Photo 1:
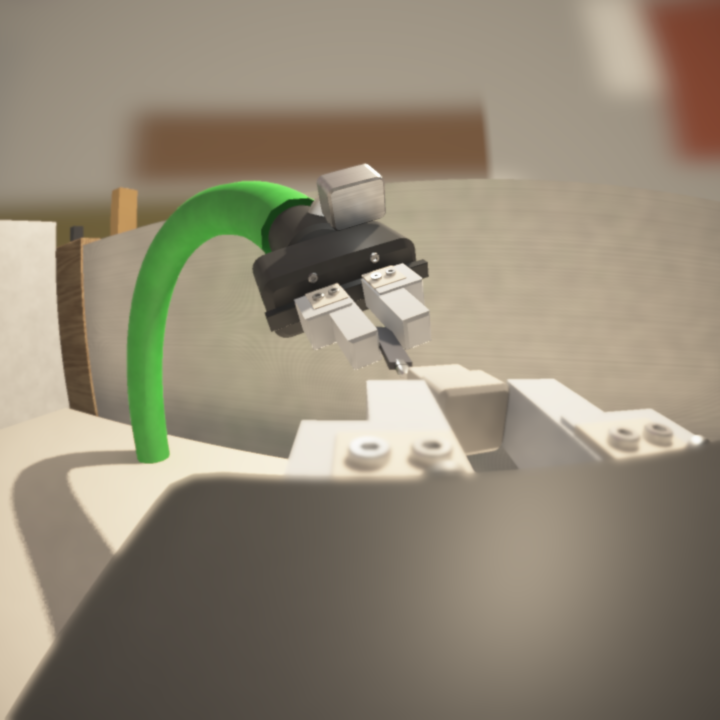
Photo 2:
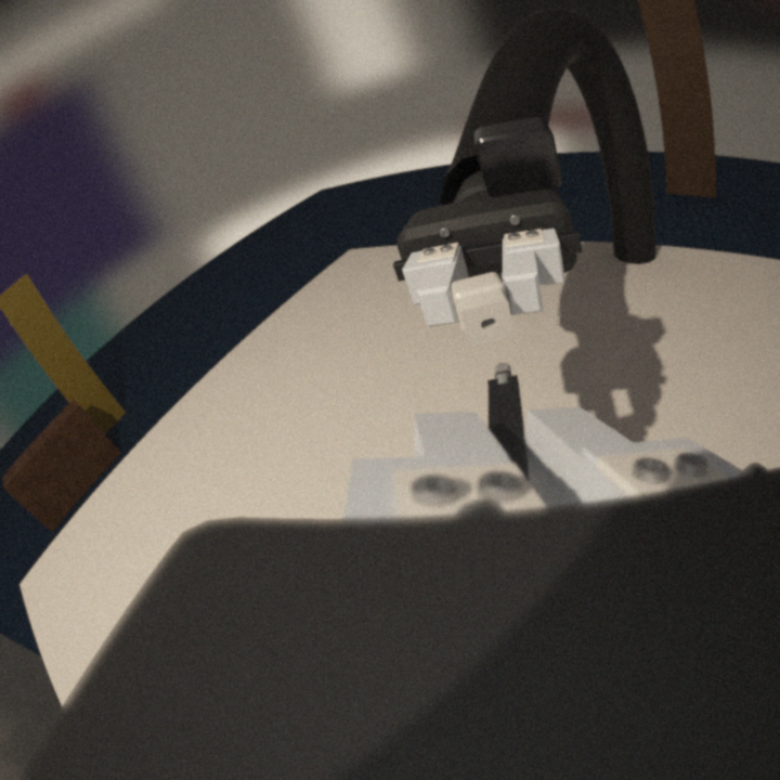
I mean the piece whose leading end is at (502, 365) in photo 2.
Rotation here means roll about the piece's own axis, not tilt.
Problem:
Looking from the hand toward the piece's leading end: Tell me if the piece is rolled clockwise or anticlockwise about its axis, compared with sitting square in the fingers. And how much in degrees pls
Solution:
Anticlockwise, 18.3 deg
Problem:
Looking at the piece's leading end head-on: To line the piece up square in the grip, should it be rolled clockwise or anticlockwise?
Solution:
Anticlockwise
